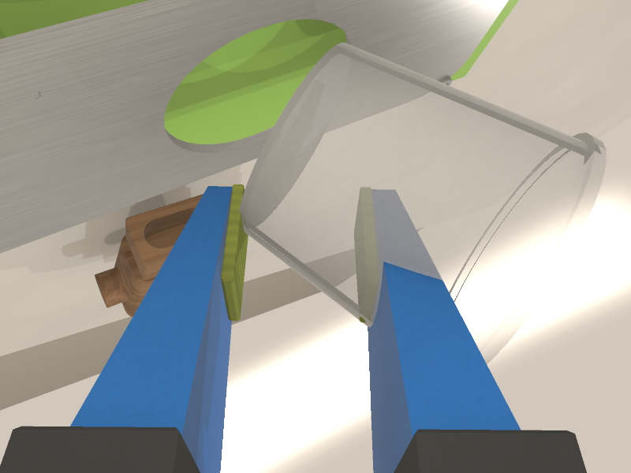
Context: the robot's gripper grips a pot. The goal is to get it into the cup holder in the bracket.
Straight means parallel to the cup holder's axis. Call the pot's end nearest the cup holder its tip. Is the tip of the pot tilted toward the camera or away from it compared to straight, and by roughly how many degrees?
Toward the camera, 9°

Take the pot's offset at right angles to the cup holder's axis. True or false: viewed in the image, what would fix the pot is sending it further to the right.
False

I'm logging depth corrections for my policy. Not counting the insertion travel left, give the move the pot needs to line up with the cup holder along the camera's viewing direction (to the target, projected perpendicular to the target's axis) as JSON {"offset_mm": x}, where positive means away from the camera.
{"offset_mm": 5.1}

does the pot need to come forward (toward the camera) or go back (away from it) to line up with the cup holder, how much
back, 5.1 mm

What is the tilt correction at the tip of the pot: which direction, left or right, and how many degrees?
Right, 31°

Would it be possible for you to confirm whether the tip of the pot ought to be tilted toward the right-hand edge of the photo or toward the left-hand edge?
It ought to be tilted toward the right-hand edge.
